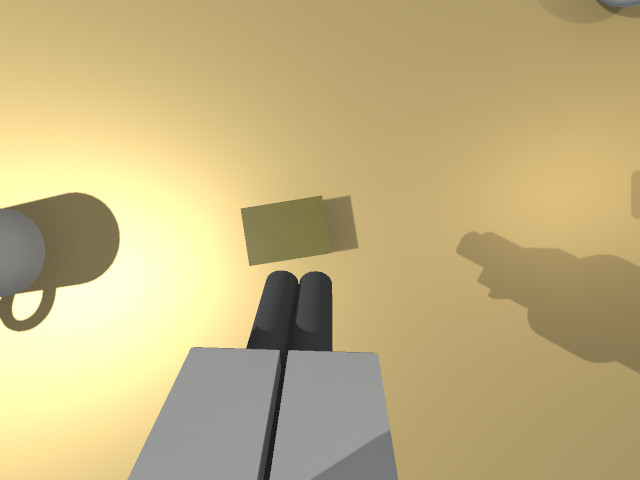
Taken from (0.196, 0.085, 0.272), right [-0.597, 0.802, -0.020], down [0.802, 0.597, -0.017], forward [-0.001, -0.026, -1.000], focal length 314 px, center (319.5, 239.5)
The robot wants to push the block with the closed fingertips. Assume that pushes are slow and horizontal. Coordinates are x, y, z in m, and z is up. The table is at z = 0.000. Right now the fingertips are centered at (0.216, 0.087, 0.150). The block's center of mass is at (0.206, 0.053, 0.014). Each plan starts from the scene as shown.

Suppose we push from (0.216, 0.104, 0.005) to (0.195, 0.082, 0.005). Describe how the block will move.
It slides, and turns counterclockwise by about 20° (seen from above).

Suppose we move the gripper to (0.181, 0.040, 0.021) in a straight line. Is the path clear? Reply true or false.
false

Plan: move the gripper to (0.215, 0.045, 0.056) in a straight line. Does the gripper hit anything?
No

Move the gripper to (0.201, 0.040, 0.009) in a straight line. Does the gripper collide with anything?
Yes.

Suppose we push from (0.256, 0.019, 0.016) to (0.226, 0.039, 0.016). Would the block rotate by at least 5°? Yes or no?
No

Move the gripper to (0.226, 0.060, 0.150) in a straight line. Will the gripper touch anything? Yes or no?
No

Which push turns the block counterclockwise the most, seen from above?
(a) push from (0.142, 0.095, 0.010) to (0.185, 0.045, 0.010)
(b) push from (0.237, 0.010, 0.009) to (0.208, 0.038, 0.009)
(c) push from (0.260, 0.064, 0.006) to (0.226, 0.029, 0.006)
(a)

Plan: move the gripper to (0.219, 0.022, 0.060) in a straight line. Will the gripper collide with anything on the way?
No
